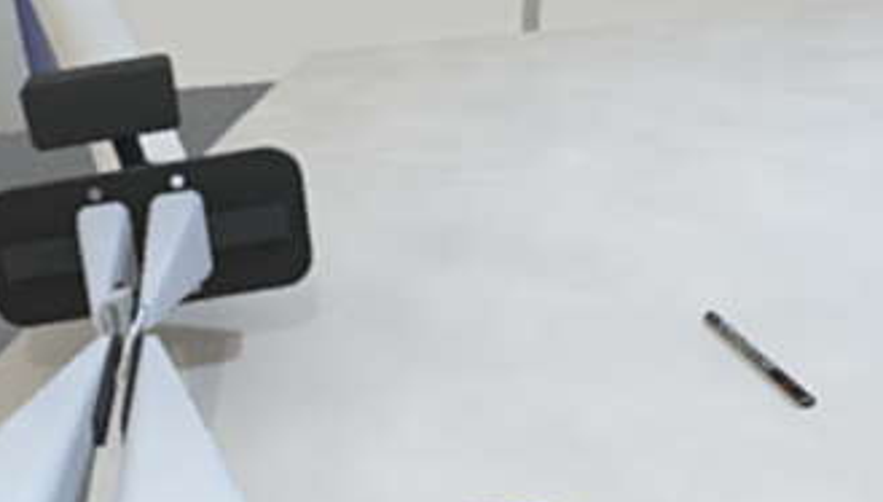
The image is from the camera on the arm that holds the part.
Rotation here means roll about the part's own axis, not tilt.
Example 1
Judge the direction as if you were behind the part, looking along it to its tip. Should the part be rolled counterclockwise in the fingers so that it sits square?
Yes

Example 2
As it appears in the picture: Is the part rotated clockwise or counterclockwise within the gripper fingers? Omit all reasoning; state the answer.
Clockwise
